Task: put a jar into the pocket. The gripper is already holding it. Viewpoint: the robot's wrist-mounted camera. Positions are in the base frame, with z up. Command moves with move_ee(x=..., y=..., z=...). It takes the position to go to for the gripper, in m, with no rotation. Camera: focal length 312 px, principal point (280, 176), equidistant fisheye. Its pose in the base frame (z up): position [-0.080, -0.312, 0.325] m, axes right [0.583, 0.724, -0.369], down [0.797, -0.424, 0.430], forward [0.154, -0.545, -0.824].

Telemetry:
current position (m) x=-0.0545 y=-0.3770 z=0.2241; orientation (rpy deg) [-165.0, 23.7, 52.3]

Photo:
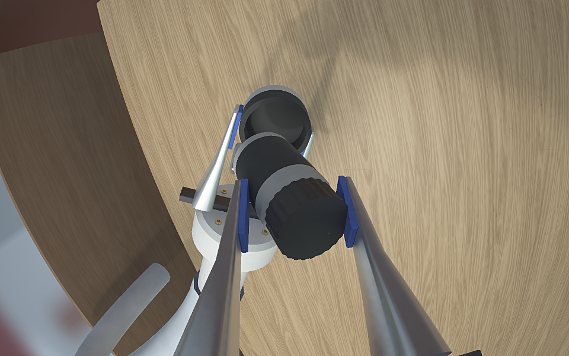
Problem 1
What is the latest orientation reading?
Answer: [-165.0, 23.7, 52.3]

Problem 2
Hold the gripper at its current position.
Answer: move_ee(x=-0.0545, y=-0.3770, z=0.2241)
